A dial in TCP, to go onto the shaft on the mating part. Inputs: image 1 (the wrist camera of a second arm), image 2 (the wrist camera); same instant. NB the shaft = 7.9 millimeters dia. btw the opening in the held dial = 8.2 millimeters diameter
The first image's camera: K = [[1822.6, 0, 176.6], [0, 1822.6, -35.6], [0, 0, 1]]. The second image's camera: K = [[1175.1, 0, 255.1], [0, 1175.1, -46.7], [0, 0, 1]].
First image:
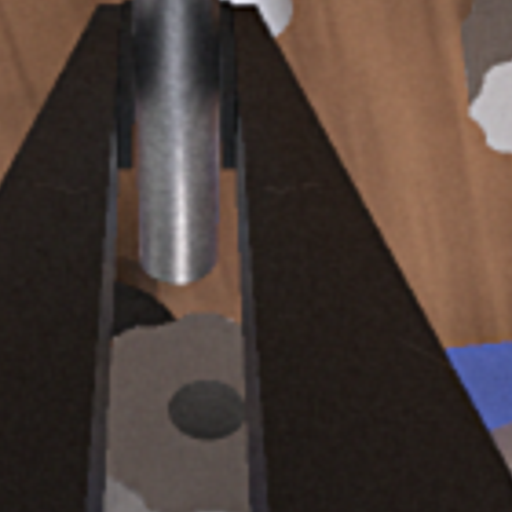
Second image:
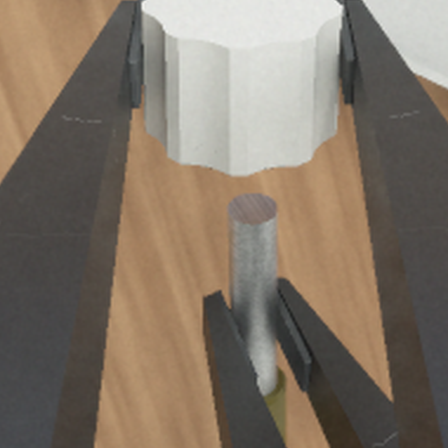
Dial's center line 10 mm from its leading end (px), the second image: (241, 61)
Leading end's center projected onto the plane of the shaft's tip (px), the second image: (242, 224)
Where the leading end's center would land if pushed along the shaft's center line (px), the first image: (207, 277)
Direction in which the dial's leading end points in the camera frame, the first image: [0.02, -0.81, -0.59]
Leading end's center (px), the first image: (207, 409)
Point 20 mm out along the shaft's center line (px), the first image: (180, 395)
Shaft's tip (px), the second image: (252, 208)
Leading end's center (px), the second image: (240, 121)
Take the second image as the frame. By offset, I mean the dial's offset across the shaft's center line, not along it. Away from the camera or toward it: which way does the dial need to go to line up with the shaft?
away
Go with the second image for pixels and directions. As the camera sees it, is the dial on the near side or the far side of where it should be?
the near side
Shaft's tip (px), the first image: (179, 255)
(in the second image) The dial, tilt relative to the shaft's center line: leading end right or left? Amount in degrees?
1 degree left
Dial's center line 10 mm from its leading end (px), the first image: (204, 471)
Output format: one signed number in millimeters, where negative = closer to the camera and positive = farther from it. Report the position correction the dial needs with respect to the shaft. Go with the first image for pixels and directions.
3.1
